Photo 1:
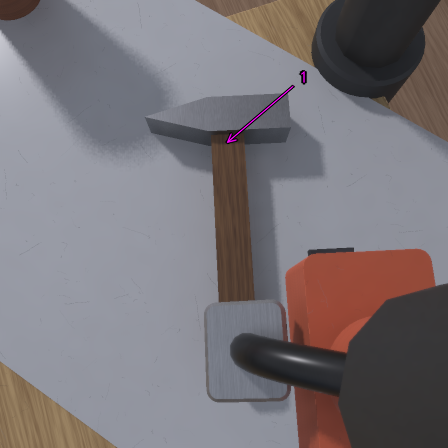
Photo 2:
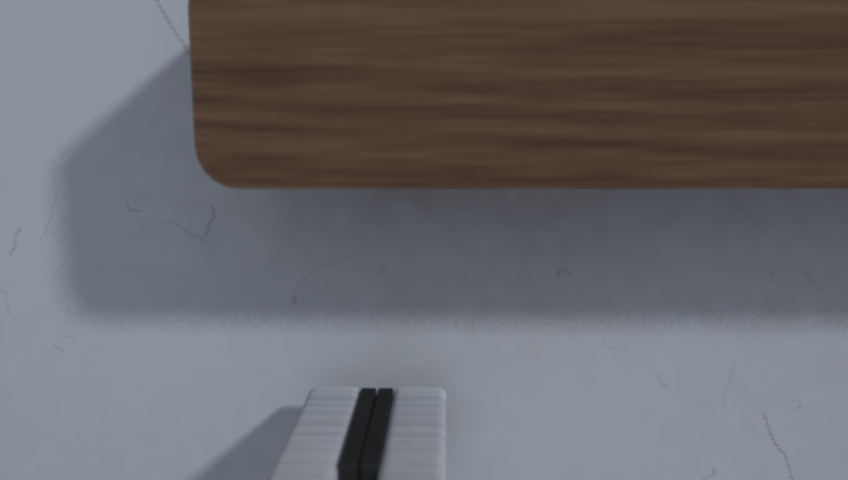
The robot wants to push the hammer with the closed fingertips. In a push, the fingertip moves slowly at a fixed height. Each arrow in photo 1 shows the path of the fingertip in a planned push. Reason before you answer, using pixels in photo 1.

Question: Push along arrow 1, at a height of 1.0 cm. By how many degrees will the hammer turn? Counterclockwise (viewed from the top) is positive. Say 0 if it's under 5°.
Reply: Center of mass: [231, 133]
Path: [292, 86] to [227, 142]
Looking along the push, its line passes 0.2 cm left of the center of mass.
The fingertip meets that side 51° from head-on, so it slides along it, and the force ends up left of the center of mass.
That turns it clockwise.
Answer: -21
